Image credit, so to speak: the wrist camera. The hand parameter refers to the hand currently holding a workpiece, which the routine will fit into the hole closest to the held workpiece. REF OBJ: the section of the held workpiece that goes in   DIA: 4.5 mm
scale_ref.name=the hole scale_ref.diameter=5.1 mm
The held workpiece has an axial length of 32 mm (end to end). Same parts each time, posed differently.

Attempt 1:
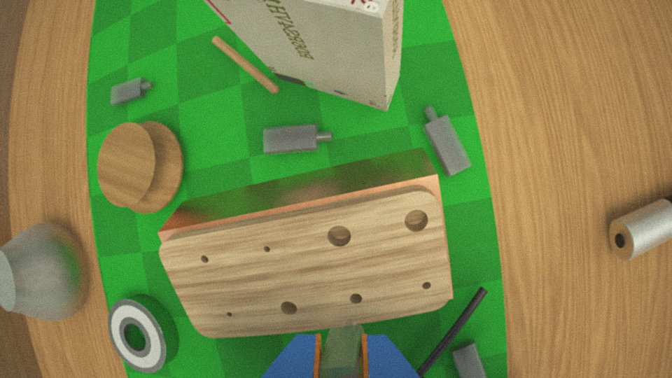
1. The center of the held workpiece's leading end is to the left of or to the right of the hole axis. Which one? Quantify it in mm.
2.0 mm left
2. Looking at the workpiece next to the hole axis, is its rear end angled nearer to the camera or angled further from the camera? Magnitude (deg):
8 degrees nearer
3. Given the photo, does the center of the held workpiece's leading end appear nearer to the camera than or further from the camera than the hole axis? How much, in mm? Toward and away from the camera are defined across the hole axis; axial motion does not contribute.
4.3 mm further
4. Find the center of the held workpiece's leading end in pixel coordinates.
[349, 323]
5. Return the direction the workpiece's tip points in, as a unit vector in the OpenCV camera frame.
[0.15, -0.17, 0.97]
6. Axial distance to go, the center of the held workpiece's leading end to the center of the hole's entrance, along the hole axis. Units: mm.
10.4 mm

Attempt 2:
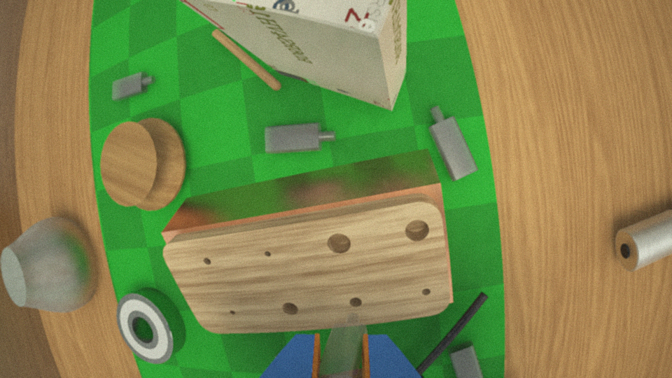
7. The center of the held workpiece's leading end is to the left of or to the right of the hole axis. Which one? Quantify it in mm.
0.2 mm left
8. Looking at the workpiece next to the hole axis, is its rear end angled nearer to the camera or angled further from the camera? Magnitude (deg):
1 degree nearer
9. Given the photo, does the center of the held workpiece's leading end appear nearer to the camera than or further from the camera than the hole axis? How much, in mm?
1.8 mm nearer
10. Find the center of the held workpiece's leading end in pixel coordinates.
[353, 317]
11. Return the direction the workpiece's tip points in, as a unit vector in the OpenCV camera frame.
[0.22, -0.35, 0.91]
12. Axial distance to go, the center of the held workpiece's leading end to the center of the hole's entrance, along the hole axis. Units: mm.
10.8 mm

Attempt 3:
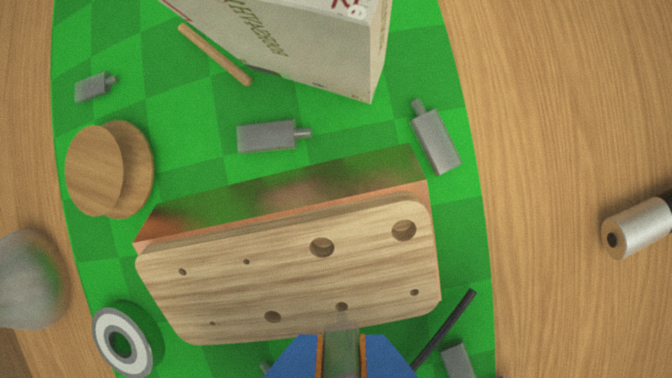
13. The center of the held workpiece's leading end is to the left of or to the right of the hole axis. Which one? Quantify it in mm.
0.0 mm
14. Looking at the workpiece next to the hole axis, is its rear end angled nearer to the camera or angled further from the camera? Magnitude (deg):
0 degrees
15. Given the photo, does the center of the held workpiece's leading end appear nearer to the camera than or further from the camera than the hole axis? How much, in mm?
0.1 mm nearer
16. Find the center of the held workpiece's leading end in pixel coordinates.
[341, 315]
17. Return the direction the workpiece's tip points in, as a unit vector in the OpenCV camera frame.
[0.02, -0.40, 0.91]
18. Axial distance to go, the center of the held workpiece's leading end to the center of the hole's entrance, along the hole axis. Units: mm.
4.7 mm

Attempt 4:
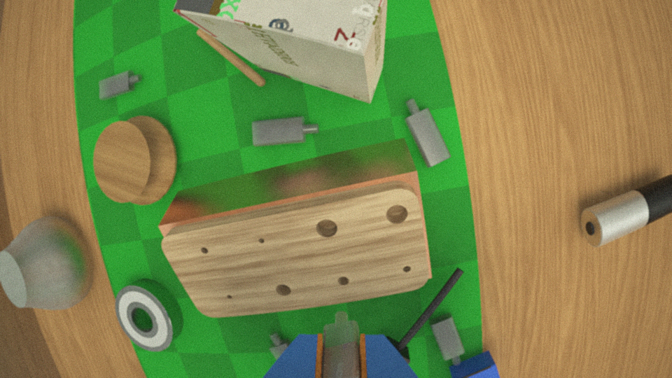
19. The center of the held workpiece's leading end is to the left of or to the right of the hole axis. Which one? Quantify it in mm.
0.4 mm left
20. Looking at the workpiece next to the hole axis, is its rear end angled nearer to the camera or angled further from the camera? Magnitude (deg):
2 degrees nearer
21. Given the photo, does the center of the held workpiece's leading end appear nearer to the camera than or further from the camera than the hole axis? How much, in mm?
5.5 mm nearer
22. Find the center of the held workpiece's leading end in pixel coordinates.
[341, 315]
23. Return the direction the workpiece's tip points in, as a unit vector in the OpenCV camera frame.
[0.02, -0.40, 0.91]
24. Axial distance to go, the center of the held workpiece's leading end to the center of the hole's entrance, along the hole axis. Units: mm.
26.2 mm

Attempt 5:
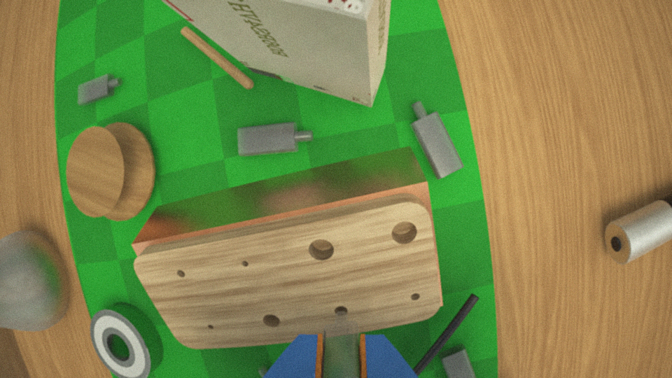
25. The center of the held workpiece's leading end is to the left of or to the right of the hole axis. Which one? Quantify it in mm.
0.2 mm right
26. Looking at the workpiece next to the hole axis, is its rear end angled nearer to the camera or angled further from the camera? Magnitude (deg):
2 degrees further
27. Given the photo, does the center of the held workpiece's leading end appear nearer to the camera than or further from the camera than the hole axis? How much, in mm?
0.1 mm further
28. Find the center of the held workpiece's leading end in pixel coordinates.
[341, 315]
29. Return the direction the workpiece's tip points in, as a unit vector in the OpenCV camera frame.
[0.02, -0.40, 0.91]
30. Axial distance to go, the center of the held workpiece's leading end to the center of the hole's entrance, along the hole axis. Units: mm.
2.2 mm

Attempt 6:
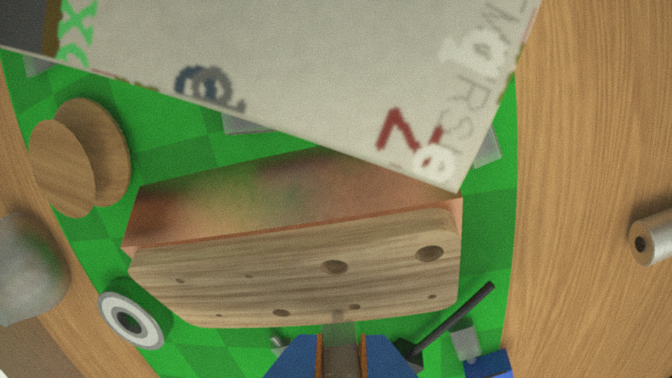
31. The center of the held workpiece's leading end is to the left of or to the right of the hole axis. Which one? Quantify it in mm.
6.0 mm left
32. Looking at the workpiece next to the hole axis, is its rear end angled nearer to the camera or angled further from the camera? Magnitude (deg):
19 degrees nearer
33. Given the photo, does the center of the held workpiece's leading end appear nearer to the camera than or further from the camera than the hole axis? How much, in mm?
4.3 mm further
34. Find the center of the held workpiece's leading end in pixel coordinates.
[337, 313]
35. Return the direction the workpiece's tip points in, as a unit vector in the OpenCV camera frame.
[-0.04, -0.44, 0.90]
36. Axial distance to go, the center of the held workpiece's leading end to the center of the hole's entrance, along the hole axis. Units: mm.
0.8 mm

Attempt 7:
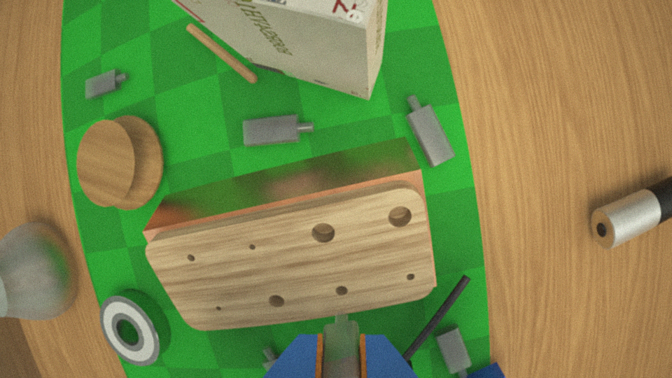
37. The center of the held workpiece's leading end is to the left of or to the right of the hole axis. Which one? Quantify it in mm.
0.0 mm
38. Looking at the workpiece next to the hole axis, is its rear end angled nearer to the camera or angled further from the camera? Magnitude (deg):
0 degrees
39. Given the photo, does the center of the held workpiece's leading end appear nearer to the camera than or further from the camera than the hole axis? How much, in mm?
0.0 mm
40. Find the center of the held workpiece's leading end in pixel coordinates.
[341, 315]
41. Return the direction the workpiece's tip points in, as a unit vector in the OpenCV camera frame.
[0.02, -0.40, 0.91]
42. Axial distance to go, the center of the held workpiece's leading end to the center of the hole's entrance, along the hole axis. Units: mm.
14.3 mm

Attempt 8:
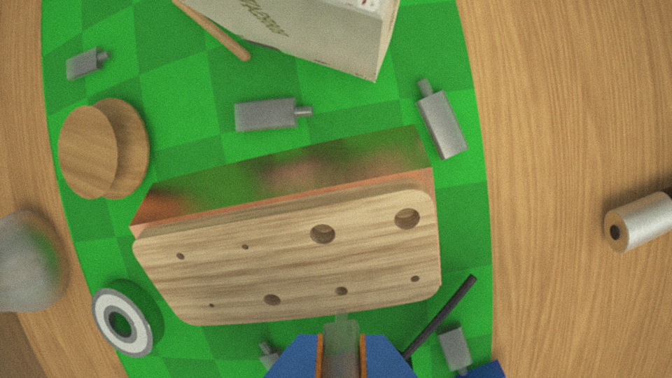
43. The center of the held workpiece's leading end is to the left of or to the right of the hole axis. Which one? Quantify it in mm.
0.2 mm right
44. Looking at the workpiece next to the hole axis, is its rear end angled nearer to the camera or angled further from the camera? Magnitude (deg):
0 degrees
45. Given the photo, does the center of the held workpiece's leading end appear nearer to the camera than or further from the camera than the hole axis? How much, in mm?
2.9 mm further
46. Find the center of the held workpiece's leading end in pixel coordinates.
[341, 311]
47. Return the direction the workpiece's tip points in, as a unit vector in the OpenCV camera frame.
[0.02, -0.50, 0.86]
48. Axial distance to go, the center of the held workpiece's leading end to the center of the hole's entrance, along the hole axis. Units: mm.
8.1 mm
